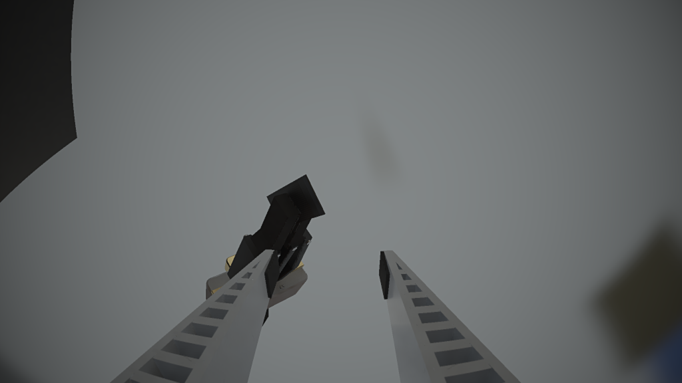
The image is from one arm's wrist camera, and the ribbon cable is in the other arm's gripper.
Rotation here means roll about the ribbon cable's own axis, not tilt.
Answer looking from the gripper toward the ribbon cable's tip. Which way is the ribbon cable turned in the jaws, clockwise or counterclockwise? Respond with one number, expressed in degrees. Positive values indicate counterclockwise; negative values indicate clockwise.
-8
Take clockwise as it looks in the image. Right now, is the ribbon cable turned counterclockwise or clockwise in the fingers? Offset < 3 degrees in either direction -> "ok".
counterclockwise
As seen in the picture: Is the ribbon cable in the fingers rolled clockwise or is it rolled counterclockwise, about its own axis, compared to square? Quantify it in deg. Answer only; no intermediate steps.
counterclockwise, 8 degrees
